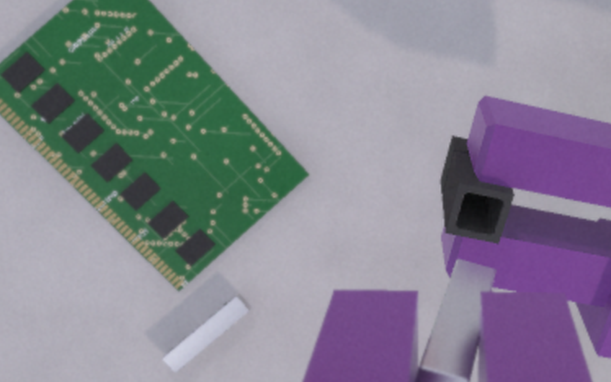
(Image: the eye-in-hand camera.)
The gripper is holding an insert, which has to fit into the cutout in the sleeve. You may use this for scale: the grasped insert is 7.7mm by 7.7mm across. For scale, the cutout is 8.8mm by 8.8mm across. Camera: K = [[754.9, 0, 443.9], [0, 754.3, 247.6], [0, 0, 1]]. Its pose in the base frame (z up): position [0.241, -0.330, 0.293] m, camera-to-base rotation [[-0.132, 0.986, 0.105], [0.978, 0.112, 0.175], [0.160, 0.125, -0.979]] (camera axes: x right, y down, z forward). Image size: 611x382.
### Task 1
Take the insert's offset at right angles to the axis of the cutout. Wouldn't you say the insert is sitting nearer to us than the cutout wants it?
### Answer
No
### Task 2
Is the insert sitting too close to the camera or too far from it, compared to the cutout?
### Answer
Too far
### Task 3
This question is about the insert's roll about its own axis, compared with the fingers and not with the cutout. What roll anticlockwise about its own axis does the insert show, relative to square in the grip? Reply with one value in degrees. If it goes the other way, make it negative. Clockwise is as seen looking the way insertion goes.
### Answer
-12
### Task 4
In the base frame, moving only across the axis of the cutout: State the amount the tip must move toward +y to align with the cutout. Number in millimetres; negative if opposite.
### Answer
+3.1
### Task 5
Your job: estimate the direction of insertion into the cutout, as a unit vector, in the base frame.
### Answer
[-0.37, 0.06, -0.93]
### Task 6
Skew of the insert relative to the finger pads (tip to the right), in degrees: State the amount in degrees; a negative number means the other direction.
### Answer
+9
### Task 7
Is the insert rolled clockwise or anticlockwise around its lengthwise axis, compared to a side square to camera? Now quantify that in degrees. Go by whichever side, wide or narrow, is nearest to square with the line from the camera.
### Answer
anticlockwise, 1°
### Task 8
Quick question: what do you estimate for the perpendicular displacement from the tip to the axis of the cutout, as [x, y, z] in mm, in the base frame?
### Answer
[-2.0, 3.1, 1.0]
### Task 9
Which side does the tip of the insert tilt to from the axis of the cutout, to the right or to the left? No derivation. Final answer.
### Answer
right
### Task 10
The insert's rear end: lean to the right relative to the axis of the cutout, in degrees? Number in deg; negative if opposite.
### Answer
-11
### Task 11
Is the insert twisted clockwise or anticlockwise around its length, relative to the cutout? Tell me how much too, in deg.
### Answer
anticlockwise, 1°
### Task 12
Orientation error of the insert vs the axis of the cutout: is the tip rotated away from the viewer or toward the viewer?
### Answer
away
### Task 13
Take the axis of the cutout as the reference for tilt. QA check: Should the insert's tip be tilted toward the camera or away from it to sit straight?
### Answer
The tip should be tilted 5° toward the camera.
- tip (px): (472, 280)
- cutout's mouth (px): (479, 214)
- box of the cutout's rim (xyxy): [455, 192, 504, 235]
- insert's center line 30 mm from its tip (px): (445, 370)
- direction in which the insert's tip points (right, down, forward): [0.17, -0.42, 0.89]
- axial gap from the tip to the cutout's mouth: 25.4 mm
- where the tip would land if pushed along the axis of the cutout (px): (463, 221)
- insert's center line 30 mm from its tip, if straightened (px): (486, 380)
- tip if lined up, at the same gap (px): (490, 273)
